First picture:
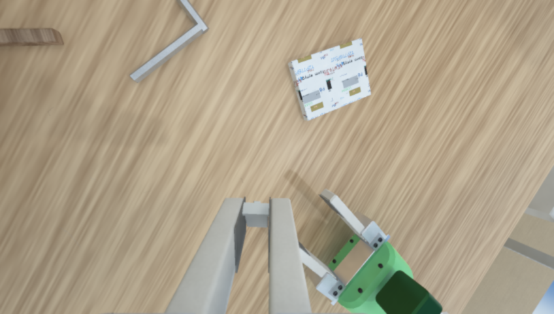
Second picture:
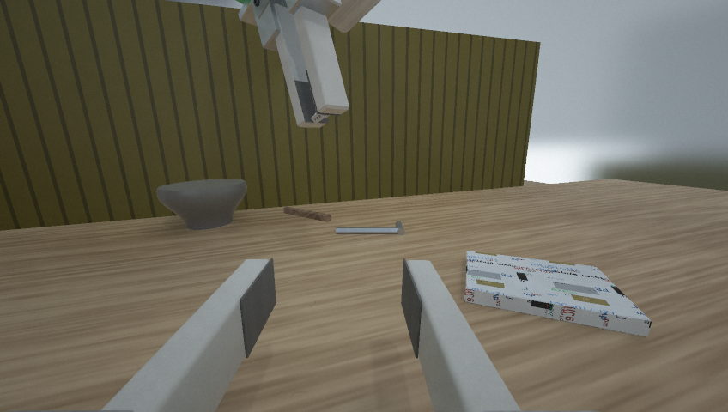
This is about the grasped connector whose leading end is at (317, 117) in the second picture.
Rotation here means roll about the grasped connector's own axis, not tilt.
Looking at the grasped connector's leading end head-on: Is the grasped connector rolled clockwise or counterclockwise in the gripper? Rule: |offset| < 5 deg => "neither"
neither
